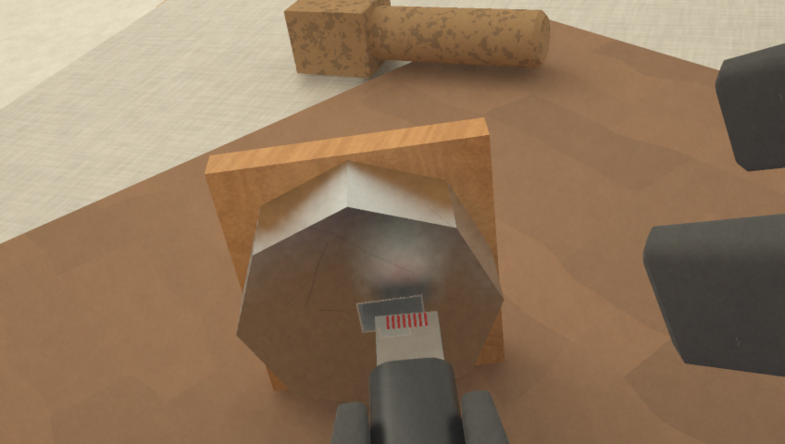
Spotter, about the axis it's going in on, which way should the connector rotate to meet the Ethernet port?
Counterclockwise
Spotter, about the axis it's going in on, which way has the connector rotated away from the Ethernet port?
Clockwise
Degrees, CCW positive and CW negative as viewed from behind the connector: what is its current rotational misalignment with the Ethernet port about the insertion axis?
-3°
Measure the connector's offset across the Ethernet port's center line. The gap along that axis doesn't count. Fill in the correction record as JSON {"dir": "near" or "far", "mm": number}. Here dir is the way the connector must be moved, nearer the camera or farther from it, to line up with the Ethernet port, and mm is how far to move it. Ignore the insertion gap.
{"dir": "far", "mm": 1.1}
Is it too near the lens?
Yes
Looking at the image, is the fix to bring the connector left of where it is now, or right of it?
The fix is to bring it left.
